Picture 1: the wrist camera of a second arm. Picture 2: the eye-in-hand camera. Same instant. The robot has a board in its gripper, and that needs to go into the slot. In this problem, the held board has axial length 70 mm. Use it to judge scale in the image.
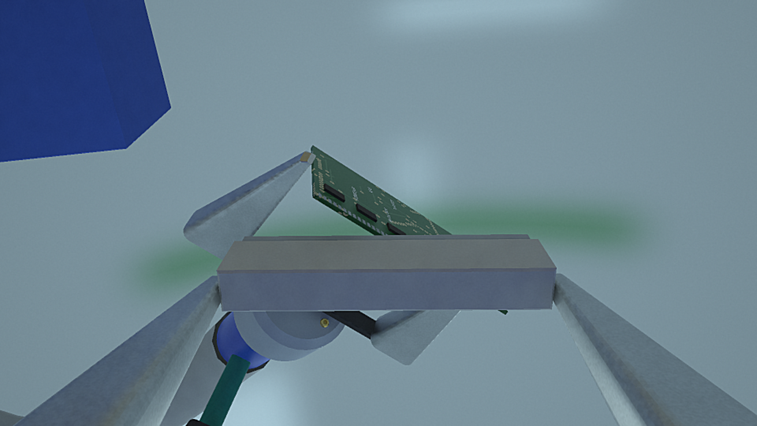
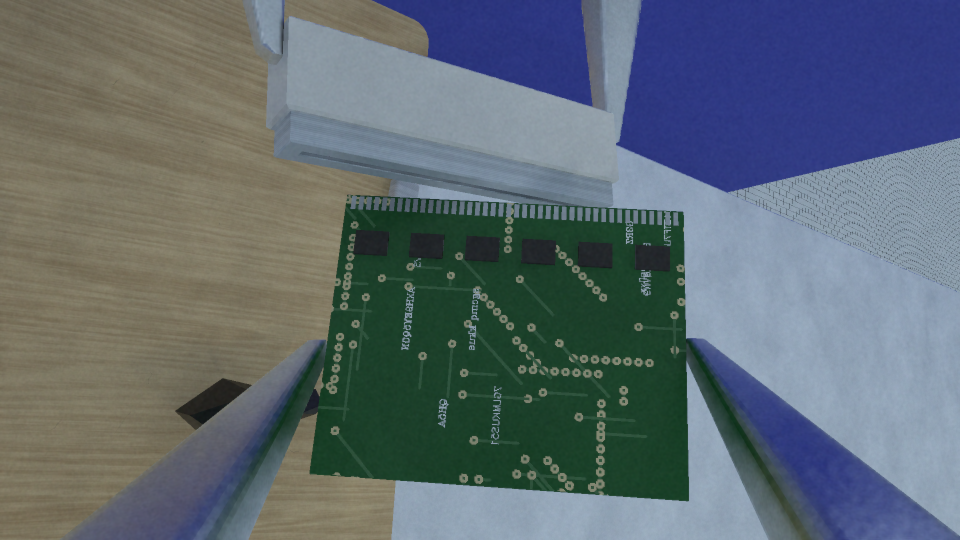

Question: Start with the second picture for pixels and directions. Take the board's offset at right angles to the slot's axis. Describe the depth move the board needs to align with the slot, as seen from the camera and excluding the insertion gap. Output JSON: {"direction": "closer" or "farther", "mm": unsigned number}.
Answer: {"direction": "closer", "mm": 1.4}
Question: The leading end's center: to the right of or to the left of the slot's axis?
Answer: right
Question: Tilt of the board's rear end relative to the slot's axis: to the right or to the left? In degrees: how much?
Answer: left, 6°
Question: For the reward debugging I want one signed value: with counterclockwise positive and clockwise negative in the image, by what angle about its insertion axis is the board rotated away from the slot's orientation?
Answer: 36°
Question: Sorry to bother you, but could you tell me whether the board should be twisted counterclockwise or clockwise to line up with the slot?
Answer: Clockwise
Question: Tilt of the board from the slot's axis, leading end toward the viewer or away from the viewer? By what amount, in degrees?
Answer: away, 5°
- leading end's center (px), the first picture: [416, 258]
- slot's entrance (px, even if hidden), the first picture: [385, 249]
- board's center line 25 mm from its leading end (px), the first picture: [404, 231]
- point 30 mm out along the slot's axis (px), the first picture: [385, 217]
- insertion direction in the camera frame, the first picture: [-0.01, 0.36, -0.93]
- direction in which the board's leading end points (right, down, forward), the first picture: [0.12, 0.35, -0.93]
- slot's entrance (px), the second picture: [464, 184]
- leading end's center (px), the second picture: [513, 203]
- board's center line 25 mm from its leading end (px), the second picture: [507, 297]
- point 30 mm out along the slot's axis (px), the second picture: [467, 300]
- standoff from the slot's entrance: 5.2 mm
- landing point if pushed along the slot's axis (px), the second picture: [512, 184]
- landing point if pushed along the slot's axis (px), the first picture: [417, 265]
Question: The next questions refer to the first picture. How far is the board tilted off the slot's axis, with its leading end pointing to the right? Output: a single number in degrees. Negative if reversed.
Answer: 8
